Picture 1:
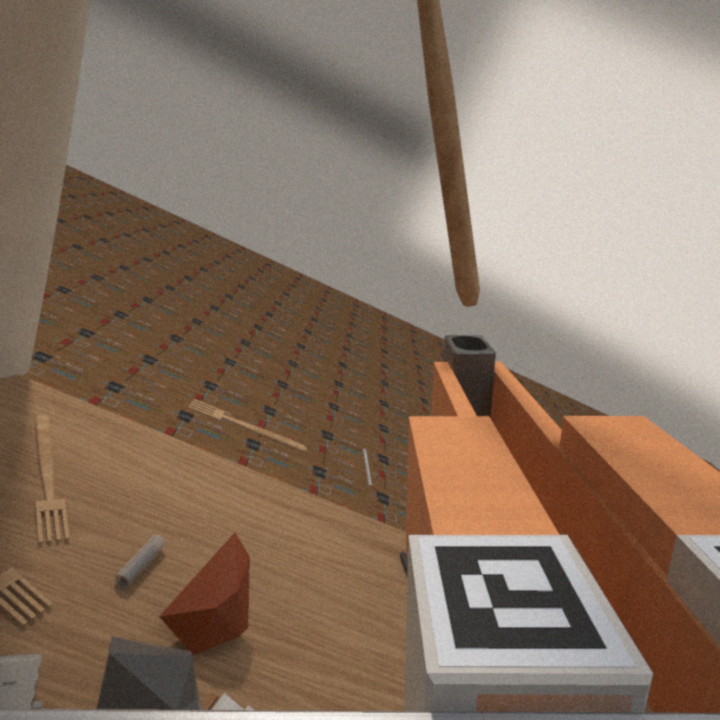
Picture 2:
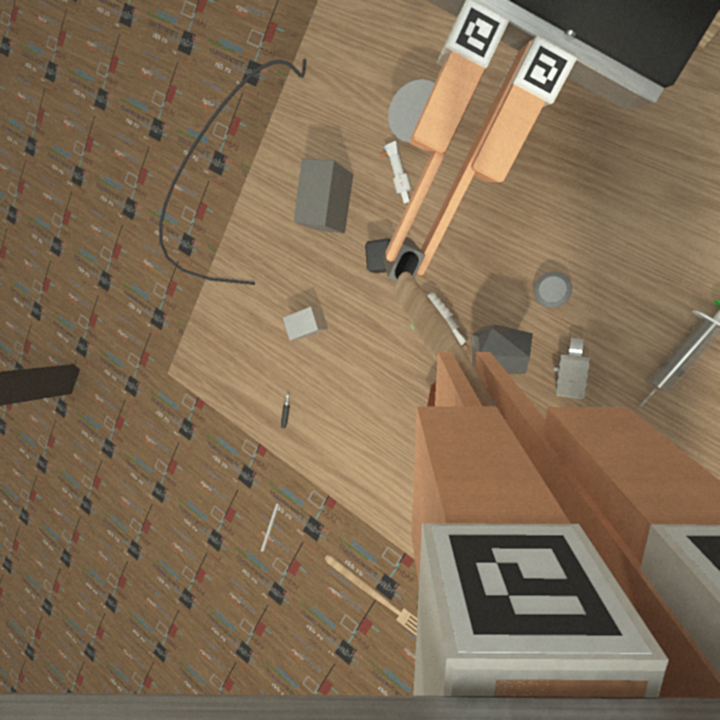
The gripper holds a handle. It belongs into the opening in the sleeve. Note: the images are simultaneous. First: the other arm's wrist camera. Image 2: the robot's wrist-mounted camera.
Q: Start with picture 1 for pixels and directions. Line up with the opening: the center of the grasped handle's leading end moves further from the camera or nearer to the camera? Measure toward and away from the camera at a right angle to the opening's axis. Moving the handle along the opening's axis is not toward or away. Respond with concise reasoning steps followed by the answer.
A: Leading end at (469,304), opening at (469,342)
Gap along the axis ≈ 9.1 mm
Pushed straight in, it lands at (467,336)
Its miss has a component of 5.8 px further from the camera
Scale that way ≈ 1.03 px/mm
Offset = 5.8 / 1.03 = 5.6 mm
Final answer: nearer
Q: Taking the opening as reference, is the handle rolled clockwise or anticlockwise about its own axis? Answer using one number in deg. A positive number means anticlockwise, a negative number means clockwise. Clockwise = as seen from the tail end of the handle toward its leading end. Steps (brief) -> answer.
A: Across its leading end, its midline runs from (463,305) to (475,303)
Matched to the opening, that would run from (463,305) to (475,303)
So it's rolled about 0°
Final answer: 0
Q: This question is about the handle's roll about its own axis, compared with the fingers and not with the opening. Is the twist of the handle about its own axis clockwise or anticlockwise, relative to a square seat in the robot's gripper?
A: clockwise
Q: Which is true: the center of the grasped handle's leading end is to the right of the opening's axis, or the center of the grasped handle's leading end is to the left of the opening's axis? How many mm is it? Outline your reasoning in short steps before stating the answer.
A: Leading end at (469,304), opening at (469,342)
Gap along the axis ≈ 9.1 mm
Pushed straight in, it lands at (467,336)
Its miss has a component of 2.0 px to the left
Scale that way ≈ 3.77 px/mm
Offset = 2.0 / 3.77 = 0.5 mm
Final answer: 0.5 mm left
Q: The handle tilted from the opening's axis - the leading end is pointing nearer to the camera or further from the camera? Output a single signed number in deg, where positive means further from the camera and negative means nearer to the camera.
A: -1
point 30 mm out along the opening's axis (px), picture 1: (477,225)
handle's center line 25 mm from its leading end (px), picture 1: (456,209)
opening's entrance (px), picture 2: (406,266)
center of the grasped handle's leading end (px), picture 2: (400,281)
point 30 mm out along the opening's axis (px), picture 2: (412,279)
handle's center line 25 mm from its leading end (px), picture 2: (414,302)
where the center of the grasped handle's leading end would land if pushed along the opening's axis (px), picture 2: (399,277)
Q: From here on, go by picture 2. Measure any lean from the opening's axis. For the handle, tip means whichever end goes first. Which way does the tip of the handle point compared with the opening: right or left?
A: Left
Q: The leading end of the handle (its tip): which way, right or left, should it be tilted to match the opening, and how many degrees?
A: Right, 8°
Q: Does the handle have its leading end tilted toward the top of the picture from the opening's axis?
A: yes
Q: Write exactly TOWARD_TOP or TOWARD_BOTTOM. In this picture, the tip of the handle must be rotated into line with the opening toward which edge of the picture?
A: TOWARD_BOTTOM
